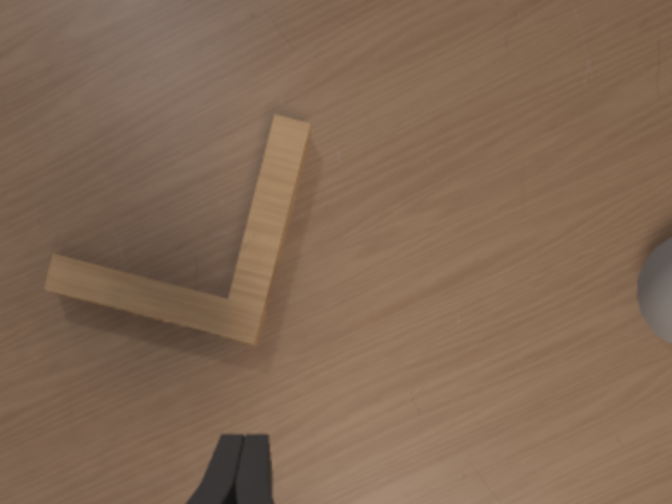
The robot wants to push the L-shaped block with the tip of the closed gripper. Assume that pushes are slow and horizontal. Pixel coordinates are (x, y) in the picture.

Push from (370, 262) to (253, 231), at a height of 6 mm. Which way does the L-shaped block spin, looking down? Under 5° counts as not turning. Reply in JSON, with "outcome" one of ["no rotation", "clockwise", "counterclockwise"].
{"outcome": "counterclockwise"}
